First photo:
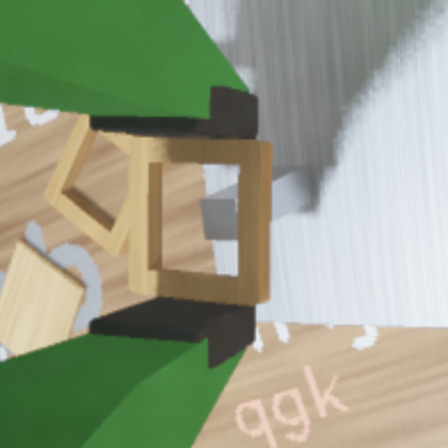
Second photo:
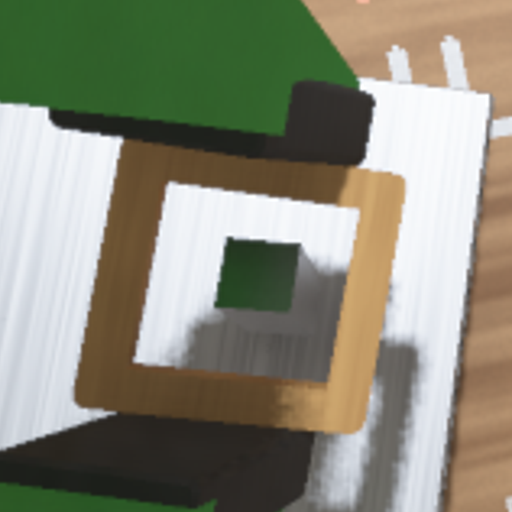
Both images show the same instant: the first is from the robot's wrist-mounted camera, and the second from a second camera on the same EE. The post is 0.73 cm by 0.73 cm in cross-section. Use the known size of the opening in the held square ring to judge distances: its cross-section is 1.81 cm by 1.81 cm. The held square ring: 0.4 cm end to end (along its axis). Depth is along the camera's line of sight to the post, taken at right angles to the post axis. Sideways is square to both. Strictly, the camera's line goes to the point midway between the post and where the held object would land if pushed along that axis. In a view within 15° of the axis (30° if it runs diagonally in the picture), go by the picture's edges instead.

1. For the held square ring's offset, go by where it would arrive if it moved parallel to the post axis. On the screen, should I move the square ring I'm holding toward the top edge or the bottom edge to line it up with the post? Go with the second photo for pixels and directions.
top
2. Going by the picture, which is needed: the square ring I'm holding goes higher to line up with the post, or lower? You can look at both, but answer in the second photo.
higher
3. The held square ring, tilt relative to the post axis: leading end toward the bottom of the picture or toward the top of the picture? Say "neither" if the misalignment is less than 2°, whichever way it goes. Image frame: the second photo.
up
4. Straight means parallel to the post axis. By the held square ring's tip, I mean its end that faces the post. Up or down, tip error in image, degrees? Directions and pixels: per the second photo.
Up 12°
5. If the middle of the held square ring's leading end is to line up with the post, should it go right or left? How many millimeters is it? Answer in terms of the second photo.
right, 0.1 mm
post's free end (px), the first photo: [219, 220]
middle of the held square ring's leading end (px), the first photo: [204, 218]
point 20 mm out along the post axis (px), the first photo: [158, 251]
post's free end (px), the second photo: [257, 274]
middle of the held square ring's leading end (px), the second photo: [250, 283]
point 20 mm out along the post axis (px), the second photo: [233, 248]
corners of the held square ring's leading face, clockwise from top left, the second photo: [130, 133], [409, 175], [364, 427], [79, 399]
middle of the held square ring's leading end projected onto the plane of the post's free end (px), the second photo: [255, 288]
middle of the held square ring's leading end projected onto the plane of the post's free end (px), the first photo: [218, 211]
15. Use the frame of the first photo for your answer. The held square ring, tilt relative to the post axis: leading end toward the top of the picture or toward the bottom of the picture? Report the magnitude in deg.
down, 11°
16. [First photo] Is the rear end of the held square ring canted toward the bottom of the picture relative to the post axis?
no
